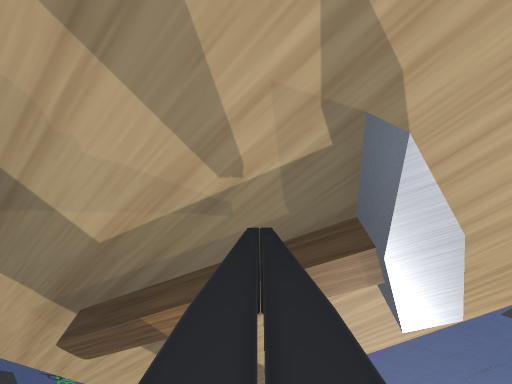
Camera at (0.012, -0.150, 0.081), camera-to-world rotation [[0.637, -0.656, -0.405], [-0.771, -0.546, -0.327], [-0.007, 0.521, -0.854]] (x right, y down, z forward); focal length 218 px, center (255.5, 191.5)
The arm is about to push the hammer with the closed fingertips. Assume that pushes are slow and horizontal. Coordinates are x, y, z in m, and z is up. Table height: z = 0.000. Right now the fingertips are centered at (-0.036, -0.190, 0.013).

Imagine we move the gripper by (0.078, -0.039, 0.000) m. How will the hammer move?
It slides, and turns clockwise by about 40° (seen from above).

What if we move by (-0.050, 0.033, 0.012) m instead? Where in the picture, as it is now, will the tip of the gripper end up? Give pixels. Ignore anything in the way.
(121, 285)

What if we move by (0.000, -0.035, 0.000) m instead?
(316, 269)

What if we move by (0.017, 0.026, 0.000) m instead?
(232, 168)
